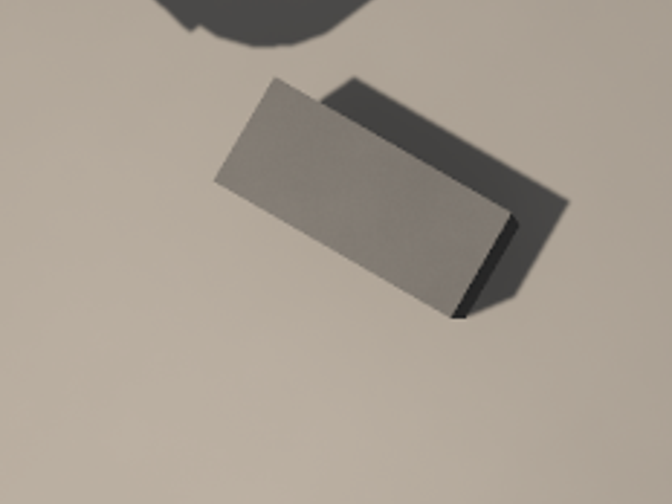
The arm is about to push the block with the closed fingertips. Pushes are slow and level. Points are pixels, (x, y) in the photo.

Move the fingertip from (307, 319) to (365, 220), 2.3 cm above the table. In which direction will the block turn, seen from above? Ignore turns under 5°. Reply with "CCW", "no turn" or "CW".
no turn
